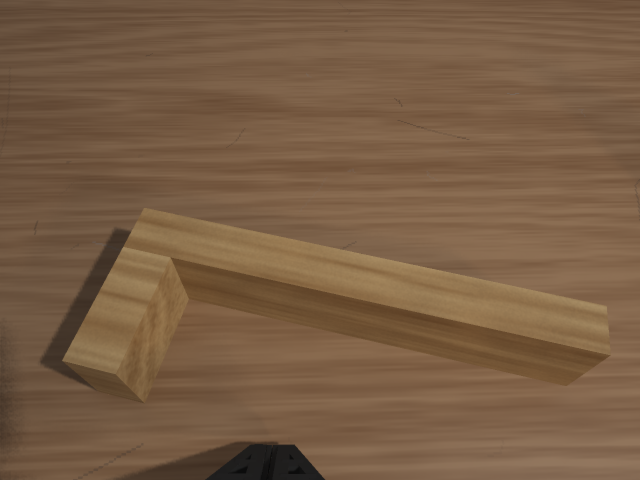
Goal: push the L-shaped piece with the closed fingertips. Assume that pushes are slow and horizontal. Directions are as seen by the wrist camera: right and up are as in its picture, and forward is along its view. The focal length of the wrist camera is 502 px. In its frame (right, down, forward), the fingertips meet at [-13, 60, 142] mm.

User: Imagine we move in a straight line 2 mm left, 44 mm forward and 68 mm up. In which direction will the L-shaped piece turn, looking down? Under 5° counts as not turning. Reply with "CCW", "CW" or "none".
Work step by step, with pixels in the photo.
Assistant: The push goes from [272, 451] to [279, 216].
In the photo, it goes mostly up.
The center of mass is at [311, 302]. Projected to the push's height, it's at [311, 312].
The push's line passes left of the center of mass.
Pushing up, left of the center of mass, turns it clockwise.
Answer: CW
